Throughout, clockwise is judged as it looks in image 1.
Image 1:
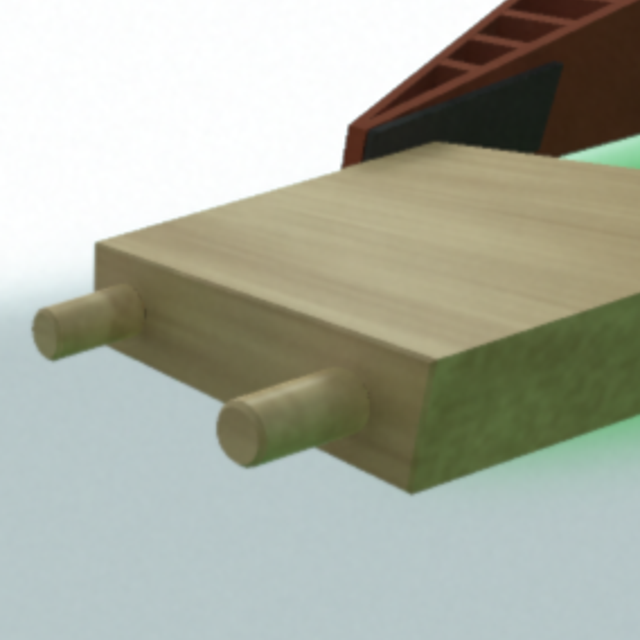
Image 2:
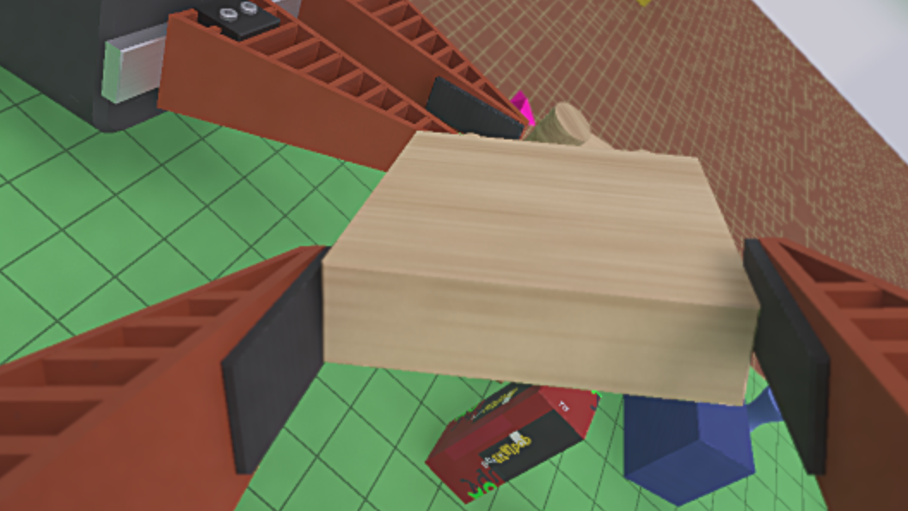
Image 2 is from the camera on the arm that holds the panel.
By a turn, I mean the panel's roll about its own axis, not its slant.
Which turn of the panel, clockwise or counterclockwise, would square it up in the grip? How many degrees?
clockwise, 7 degrees
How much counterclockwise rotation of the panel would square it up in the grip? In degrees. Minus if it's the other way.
-7
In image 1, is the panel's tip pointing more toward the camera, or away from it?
toward
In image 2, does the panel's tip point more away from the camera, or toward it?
away
